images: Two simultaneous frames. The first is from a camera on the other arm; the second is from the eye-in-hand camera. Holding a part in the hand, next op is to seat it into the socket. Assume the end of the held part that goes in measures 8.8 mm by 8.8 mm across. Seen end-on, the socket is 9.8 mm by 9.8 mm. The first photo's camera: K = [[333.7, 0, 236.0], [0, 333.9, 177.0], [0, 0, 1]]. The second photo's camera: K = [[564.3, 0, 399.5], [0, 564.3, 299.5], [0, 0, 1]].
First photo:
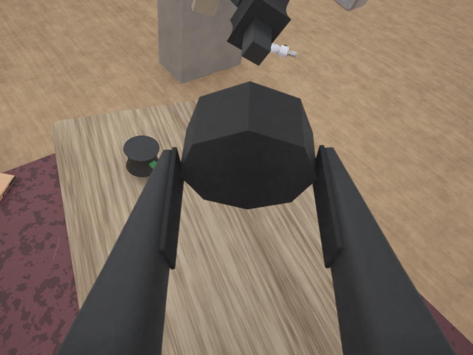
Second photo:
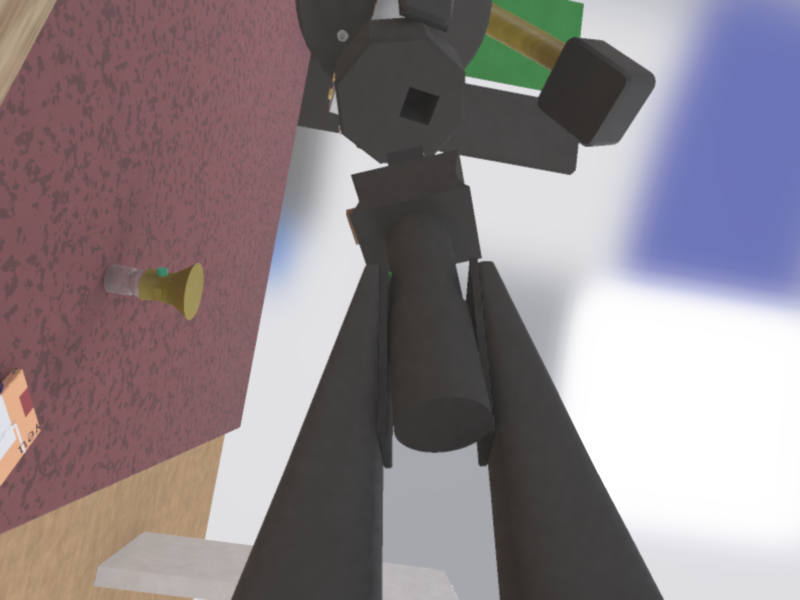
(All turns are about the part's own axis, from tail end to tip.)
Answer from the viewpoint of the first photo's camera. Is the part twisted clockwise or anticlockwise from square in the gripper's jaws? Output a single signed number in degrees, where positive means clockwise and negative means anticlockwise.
+11
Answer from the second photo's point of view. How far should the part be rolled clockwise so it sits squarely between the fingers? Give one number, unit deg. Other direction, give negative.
+11
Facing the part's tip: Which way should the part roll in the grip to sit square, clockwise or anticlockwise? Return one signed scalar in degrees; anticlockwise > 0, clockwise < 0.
+11
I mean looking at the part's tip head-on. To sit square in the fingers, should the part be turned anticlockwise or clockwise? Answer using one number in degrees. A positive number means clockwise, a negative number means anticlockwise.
-11
